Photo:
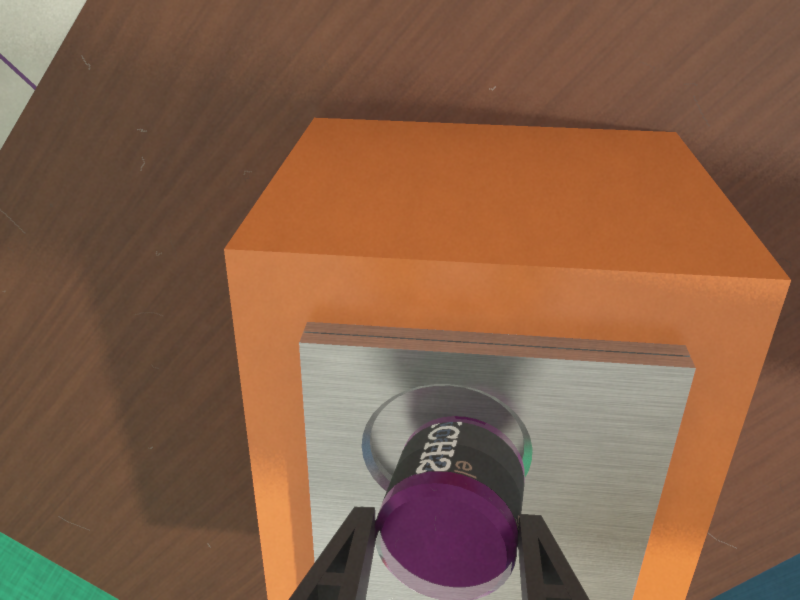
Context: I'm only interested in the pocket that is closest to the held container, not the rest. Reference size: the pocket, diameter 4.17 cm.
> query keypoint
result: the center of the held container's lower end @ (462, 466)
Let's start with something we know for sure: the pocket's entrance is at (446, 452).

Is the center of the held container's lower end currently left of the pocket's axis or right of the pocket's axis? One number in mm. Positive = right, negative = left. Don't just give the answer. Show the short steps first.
Leading end at (462, 466), pocket at (446, 452)
Gap along the axis ≈ 4.6 mm
Pushed straight in, it lands at (463, 454)
Its miss has a component of 17.2 px right
Scale that way ≈ 3.75 px/mm
Offset = 17.2 / 3.75 = 4.6 mm
Final answer: 4.6
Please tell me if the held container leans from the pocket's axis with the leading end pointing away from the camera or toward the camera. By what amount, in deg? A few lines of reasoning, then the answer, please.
If it were straight, the held container would be seen about 43° from end-on
It's seen about 35° from end-on
Its back end leans 43 - 35 = 8° toward the camera, so its leading end points away from the camera
Final answer: away, 8°
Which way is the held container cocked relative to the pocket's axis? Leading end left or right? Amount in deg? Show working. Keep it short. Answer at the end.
Leading end at (462, 466)
30 mm back along its center line: (444, 542)
If it were straight, that would be at (460, 559)
The difference has a component of 16.9 px left
At about 4.47 px/mm, that's 16.9 / 4.47 = 3.8 mm
Its back end leans asin(3.8 / 30) = 7° that way, so its leading end points right
Final answer: right, 7°
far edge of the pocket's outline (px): (444, 507)
